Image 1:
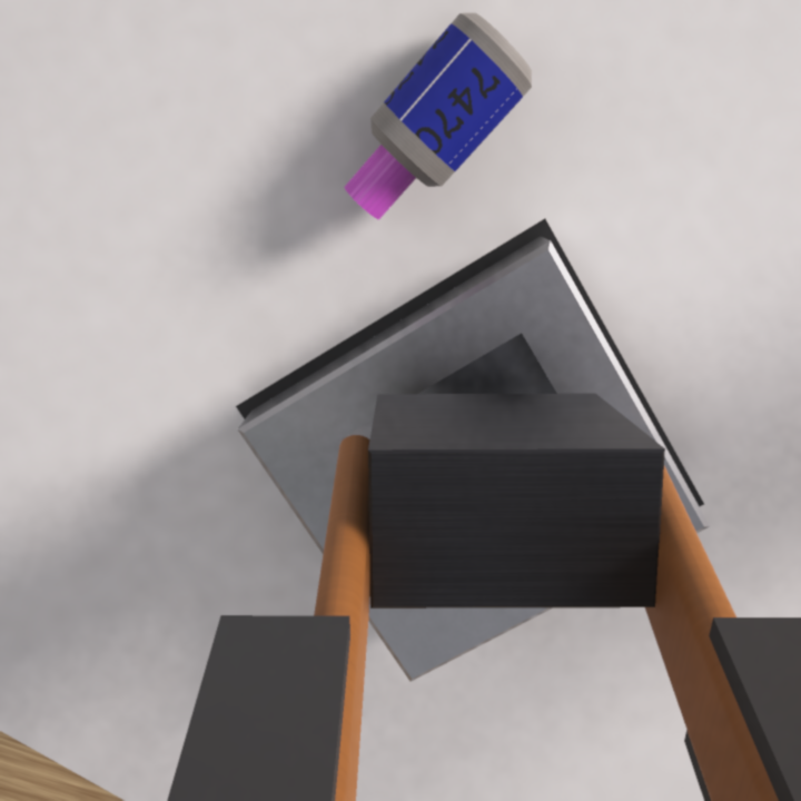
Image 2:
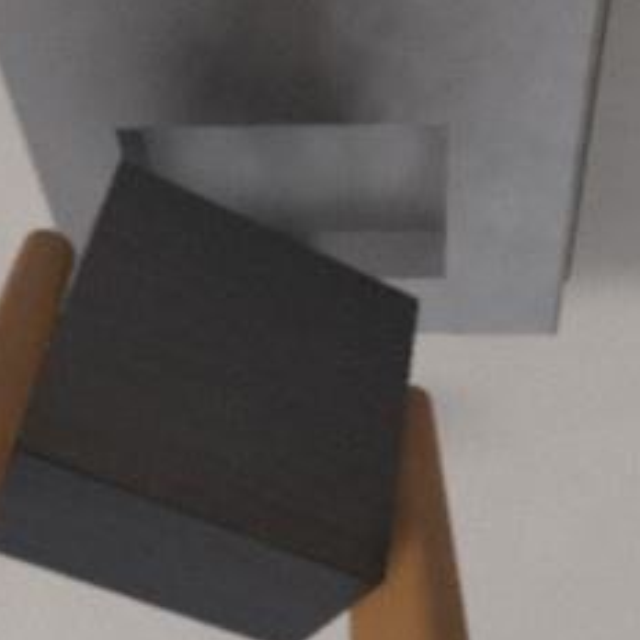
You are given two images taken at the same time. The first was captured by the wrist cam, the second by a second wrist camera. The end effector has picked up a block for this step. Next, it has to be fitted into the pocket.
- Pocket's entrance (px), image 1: (461, 440)
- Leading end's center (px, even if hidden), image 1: (485, 453)
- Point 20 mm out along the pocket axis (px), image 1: (464, 470)
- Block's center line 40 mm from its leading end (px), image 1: (510, 519)
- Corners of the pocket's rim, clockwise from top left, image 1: (338, 439), (521, 332), (584, 440), (404, 540)
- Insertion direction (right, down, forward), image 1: [0.03, -0.26, 0.97]
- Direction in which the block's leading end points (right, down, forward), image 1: [0.00, -0.20, 0.98]
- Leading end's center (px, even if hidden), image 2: (241, 284)
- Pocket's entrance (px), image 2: (288, 207)
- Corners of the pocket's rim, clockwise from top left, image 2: (114, 127), (449, 123), (445, 279), (154, 277)
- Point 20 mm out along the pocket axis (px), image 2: (273, 301)
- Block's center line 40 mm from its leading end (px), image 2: (179, 525)
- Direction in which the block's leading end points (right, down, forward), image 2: [0.14, -0.82, 0.56]
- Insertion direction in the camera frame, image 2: [0.09, -0.80, 0.60]
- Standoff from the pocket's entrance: 16.8 mm
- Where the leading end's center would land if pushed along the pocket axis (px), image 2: (256, 206)
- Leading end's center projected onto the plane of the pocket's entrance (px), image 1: (480, 430)
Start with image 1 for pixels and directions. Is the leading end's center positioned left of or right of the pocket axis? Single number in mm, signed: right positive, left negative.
4.6
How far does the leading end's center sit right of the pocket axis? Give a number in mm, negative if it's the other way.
4.6
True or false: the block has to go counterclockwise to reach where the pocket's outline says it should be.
True.
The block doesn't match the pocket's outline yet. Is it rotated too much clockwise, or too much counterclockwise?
It's rotated too much clockwise.
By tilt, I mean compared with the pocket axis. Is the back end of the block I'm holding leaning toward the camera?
Yes.
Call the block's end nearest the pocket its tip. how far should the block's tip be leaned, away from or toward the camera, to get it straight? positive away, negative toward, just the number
-3.2°
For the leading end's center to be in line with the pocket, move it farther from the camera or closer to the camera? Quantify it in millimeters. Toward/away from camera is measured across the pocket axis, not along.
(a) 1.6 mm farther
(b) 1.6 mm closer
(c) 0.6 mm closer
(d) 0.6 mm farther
a
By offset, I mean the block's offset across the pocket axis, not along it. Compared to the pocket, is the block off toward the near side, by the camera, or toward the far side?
Toward the near side, 1.6 mm.
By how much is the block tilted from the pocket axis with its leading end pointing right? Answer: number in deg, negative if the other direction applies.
-2.4
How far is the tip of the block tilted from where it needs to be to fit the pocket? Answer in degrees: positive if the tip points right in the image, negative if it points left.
-2.4°
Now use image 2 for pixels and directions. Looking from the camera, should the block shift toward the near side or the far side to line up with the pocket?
Near side
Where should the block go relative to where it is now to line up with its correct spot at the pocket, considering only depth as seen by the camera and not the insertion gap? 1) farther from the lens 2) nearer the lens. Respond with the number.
2
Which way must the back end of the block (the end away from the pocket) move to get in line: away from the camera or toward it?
Toward it
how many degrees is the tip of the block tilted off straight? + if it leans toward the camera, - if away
+2.9°
